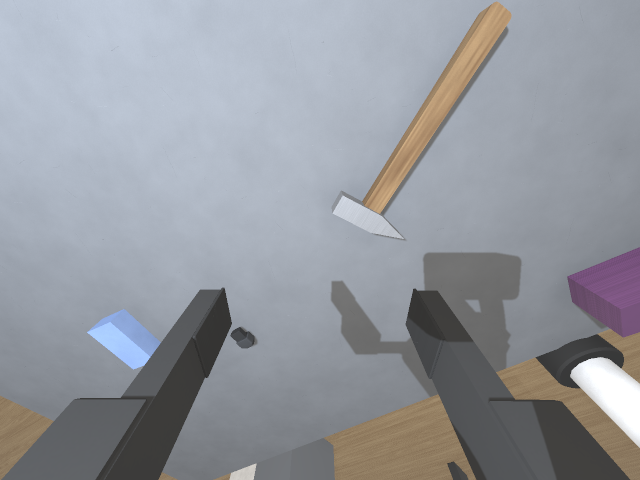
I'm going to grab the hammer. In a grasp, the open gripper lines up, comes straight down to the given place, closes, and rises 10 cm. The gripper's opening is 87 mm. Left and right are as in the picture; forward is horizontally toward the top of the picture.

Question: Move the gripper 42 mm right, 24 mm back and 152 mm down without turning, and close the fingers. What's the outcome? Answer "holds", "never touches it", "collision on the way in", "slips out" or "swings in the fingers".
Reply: collision on the way in

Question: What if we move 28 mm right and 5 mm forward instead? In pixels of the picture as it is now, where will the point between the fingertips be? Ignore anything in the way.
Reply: (377, 297)

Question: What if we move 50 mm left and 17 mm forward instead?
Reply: (207, 276)

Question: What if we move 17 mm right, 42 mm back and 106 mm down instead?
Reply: (337, 264)

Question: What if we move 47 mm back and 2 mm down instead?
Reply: (319, 367)

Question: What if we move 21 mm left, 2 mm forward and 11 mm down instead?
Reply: (277, 289)

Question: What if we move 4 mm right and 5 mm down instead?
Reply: (327, 299)

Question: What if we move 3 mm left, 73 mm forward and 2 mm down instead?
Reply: (309, 141)

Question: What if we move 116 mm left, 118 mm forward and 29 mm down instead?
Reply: (10, 8)
